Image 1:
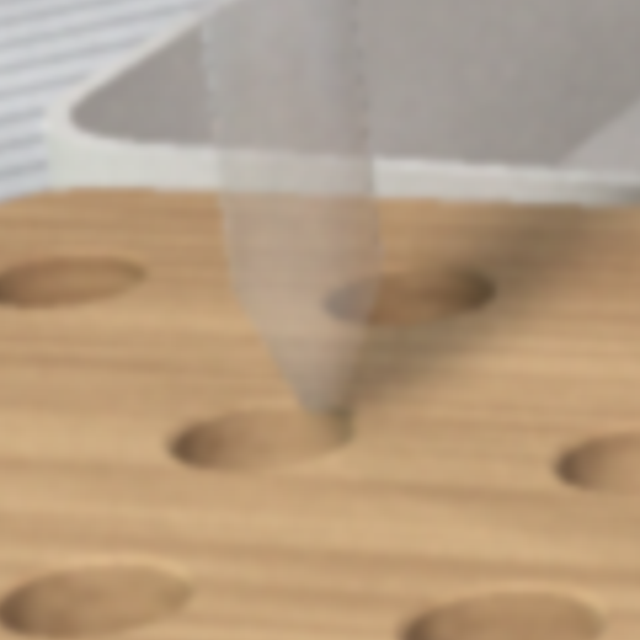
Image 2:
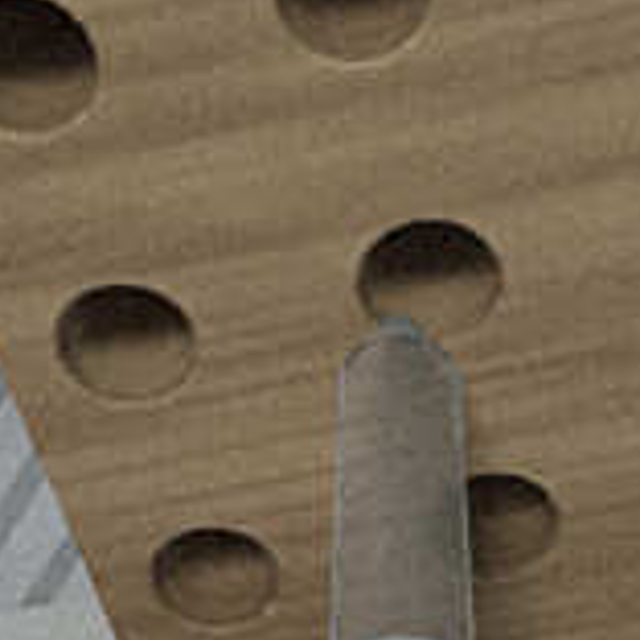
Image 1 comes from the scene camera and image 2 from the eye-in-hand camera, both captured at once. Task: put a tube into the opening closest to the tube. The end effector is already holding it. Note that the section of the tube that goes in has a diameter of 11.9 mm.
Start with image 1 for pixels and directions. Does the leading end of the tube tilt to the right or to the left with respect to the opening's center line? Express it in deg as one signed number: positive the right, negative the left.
0.0

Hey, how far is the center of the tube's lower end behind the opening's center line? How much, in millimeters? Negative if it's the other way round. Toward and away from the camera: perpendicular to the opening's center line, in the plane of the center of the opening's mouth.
1.1

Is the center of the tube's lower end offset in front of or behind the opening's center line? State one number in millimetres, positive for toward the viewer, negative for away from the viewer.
-1.1

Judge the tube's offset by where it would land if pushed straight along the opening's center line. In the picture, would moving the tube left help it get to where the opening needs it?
Yes

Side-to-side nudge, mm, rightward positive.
-4.9 mm
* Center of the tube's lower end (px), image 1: (320, 405)
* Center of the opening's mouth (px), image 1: (261, 434)
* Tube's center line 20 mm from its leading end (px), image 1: (295, 164)
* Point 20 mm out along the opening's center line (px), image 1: (234, 193)
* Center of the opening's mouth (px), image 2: (429, 285)
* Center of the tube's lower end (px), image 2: (399, 325)
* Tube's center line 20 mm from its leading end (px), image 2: (400, 440)
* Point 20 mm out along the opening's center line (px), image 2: (433, 398)
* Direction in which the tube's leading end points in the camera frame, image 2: [-0.01, -0.60, 0.80]
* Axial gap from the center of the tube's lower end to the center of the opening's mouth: 1.4 mm
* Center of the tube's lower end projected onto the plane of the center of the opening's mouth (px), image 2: (399, 318)
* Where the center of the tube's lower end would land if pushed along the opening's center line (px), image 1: (322, 422)

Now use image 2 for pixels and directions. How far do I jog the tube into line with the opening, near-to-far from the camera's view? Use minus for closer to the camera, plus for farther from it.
-3.8 mm

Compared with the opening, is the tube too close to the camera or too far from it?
Too far
